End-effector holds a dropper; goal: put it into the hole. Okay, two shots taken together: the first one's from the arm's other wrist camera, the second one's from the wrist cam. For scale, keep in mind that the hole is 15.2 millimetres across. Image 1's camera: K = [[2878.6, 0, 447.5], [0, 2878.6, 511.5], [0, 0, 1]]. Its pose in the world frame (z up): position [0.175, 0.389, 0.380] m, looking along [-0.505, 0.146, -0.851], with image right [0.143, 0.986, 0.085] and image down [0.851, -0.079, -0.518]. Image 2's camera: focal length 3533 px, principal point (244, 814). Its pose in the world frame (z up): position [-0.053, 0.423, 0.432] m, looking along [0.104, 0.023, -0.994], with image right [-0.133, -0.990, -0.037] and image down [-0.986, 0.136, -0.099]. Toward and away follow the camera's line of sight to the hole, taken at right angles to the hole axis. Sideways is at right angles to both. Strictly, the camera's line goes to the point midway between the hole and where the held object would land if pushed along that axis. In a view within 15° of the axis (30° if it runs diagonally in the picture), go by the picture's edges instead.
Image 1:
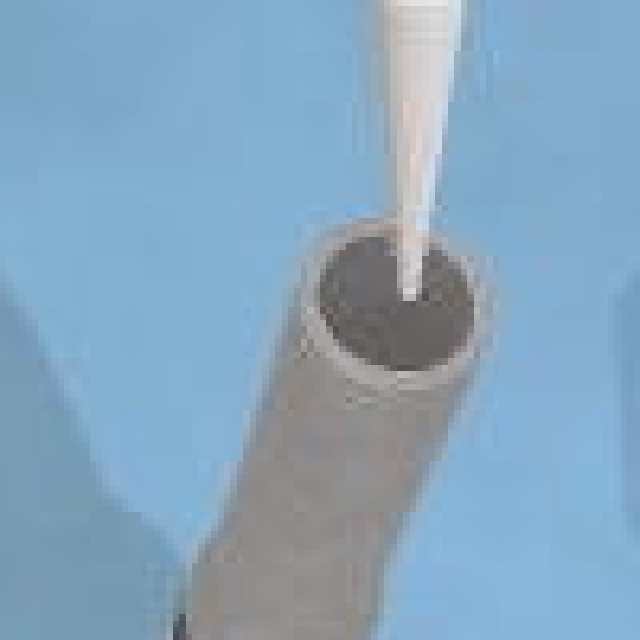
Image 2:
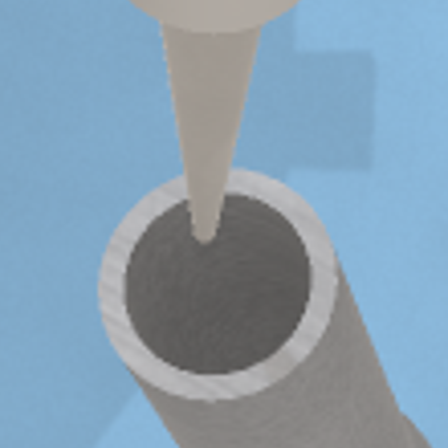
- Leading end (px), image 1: (408, 292)
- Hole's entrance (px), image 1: (396, 301)
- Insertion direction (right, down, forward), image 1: [-0.21, 0.44, 0.87]
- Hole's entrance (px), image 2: (217, 283)
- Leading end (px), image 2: (204, 231)
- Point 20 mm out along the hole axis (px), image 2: (172, 197)
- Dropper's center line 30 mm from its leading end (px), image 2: (209, 79)
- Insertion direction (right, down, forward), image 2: [0.16, 0.18, 0.97]
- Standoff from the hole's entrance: 5.7 mm
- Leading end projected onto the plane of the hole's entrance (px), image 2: (217, 255)
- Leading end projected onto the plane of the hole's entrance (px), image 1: (396, 322)
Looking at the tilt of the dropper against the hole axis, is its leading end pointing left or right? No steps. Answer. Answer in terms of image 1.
Right
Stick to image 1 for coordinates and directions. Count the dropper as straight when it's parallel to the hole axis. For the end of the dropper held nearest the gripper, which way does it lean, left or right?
left
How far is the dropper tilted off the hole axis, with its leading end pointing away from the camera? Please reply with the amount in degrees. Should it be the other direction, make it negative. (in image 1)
4
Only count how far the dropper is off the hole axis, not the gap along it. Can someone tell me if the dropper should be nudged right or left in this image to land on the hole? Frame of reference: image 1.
It should be nudged left.
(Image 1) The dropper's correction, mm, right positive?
-0.7 mm
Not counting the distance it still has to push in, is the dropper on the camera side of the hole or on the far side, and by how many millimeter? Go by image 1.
On the camera side, 2.2 mm.
